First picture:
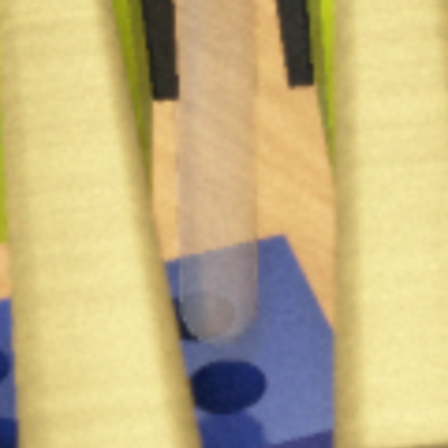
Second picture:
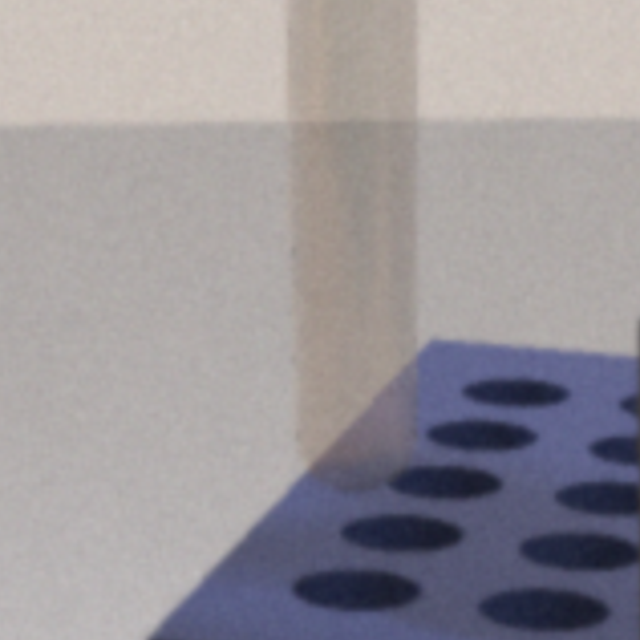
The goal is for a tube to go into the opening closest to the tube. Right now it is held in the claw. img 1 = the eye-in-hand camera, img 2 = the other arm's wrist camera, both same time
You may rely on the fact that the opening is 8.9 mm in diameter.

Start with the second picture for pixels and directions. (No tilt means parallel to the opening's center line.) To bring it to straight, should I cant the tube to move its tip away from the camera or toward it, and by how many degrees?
Tip toward the camera, 3°
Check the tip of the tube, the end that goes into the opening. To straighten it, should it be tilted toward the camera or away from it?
Toward the camera
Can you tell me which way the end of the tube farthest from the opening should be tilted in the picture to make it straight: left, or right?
Right
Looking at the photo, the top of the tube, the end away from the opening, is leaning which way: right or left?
left
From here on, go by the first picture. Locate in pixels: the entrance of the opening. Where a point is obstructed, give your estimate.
(225, 386)
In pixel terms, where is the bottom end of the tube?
(220, 335)
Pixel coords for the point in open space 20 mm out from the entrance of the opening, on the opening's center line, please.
(208, 234)
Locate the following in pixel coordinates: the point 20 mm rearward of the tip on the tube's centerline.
(216, 177)
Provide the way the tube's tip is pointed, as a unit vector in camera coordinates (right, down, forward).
[0.00, 0.87, 0.49]
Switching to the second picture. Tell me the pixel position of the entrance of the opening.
(356, 589)
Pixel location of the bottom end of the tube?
(356, 488)
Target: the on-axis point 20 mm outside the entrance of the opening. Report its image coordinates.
(364, 296)
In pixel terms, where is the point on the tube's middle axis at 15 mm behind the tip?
(354, 267)
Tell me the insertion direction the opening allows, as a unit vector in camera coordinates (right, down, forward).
[-0.01, 0.91, 0.41]
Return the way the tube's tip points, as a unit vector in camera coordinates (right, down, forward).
[0.02, 0.88, 0.47]
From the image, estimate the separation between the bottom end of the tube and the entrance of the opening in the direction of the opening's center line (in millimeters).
7.1 mm
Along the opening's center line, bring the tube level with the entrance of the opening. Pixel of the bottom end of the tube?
(353, 589)
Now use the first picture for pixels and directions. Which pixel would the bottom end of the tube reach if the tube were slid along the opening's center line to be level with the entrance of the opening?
(225, 387)
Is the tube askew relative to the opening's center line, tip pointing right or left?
left
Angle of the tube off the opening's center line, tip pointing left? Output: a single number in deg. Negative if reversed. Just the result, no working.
4
